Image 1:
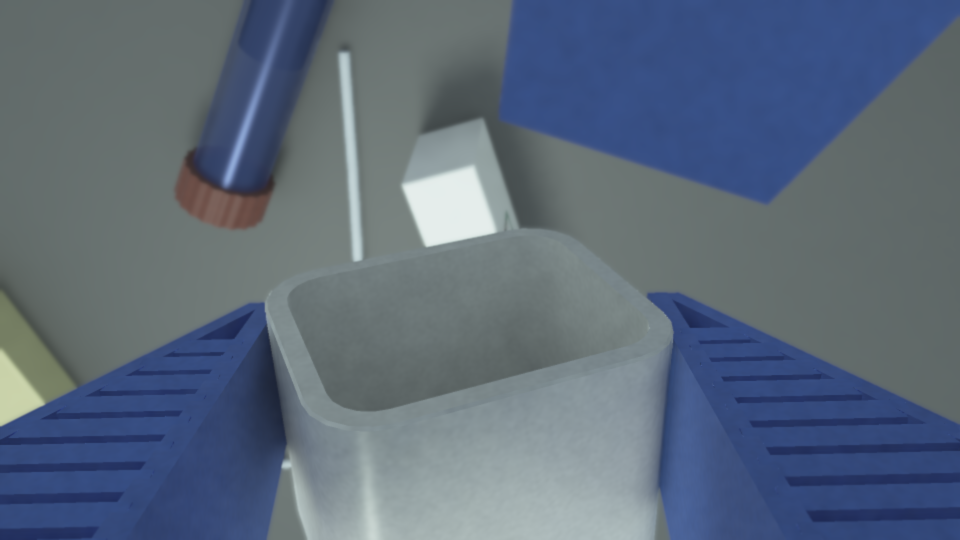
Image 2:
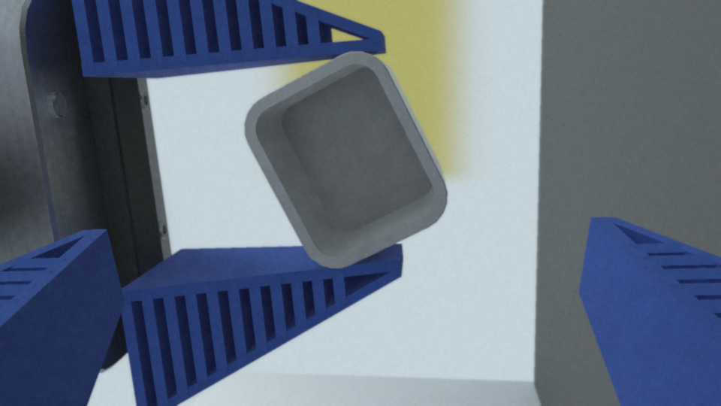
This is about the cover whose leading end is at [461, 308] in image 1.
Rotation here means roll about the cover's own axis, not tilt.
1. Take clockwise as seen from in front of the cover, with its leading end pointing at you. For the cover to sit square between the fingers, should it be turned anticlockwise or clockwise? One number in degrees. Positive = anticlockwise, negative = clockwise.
-22

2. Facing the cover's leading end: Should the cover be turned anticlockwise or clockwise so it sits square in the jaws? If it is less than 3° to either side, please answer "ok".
clockwise

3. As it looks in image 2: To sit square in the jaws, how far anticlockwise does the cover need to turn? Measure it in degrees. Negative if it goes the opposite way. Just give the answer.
-22
